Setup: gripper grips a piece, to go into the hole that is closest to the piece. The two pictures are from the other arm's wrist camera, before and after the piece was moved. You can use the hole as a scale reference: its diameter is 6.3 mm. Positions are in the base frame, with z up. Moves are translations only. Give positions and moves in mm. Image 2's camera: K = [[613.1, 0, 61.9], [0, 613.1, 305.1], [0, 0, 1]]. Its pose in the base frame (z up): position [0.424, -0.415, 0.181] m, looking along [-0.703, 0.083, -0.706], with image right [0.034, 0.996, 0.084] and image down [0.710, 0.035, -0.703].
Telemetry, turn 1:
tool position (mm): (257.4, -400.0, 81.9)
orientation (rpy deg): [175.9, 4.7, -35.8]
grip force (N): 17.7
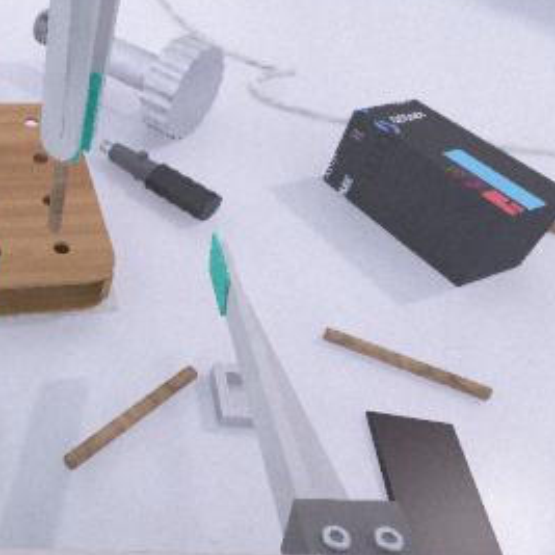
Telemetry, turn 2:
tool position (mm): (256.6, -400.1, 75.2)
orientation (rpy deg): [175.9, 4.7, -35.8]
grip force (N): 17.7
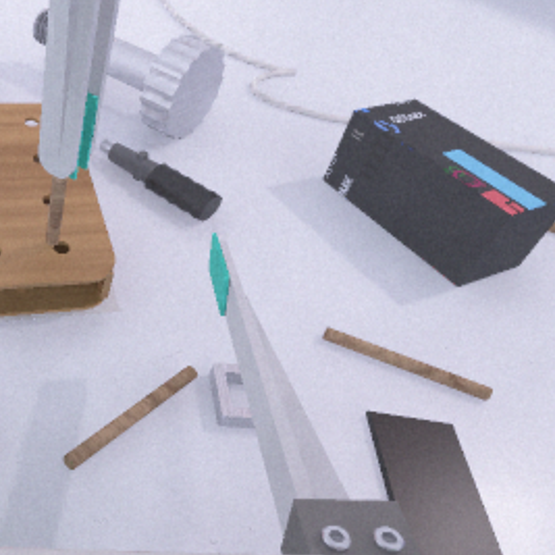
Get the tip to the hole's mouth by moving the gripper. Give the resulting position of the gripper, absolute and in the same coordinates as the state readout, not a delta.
(257.5, -396.5, 73.4)
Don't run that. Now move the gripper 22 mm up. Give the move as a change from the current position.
(0.0, 0.0, 22.0)
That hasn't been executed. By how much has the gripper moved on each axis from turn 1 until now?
(-0.8, -0.1, -6.7)
